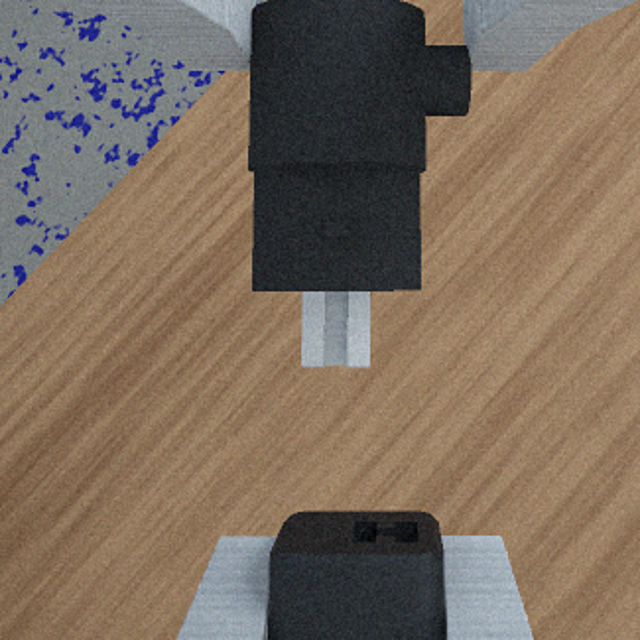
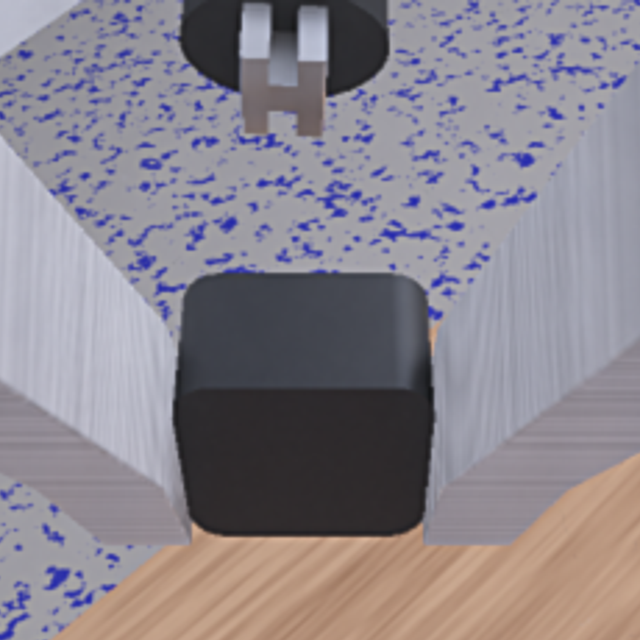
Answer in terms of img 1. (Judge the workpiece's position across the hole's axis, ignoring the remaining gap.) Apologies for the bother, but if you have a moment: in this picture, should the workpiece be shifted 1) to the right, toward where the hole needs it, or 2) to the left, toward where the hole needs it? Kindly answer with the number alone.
1
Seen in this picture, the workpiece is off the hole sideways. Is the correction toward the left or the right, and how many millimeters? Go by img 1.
Toward the right, 7.1 mm
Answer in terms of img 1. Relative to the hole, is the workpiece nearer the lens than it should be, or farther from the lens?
Nearer
